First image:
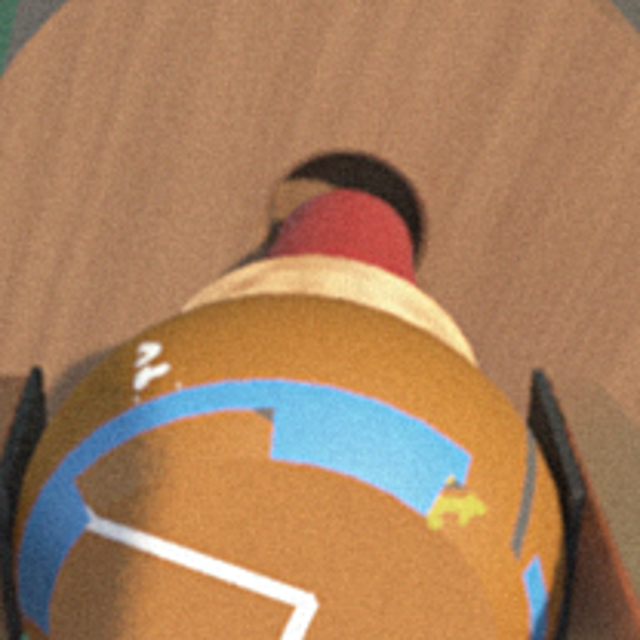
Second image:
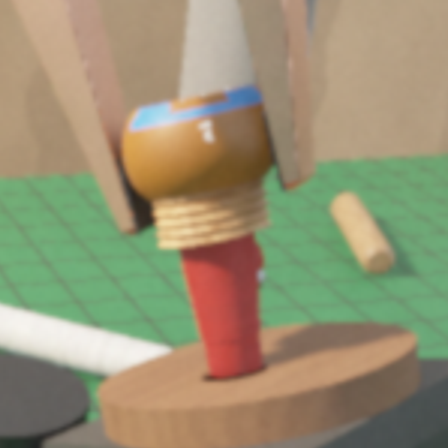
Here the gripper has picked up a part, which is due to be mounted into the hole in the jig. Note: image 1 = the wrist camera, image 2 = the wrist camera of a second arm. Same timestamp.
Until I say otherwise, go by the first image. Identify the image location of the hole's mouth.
[343, 230]

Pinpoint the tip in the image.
[344, 252]

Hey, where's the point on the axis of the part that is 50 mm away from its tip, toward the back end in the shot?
[289, 549]

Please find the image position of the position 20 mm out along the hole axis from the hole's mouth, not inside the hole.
[326, 322]

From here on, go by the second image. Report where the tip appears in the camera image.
[236, 369]

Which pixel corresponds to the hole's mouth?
[234, 372]

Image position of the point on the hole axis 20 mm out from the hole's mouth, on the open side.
[220, 286]

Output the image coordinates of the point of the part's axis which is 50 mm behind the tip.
[202, 148]

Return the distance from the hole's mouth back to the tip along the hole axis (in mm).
0.1 mm

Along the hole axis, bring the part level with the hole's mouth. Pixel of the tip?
[236, 370]

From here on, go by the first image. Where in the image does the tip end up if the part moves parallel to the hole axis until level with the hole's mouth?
[344, 251]

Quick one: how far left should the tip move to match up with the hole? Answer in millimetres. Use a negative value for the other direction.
0.4

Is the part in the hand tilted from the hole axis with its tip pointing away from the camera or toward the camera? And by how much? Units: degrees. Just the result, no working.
0 deg

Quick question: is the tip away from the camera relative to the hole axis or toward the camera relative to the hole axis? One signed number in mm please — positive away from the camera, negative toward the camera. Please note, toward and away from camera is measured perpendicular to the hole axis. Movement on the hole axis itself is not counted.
2.0

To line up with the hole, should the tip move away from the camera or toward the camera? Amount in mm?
Toward, 2.0 mm

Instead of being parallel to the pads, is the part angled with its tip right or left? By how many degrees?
Right, 6 deg
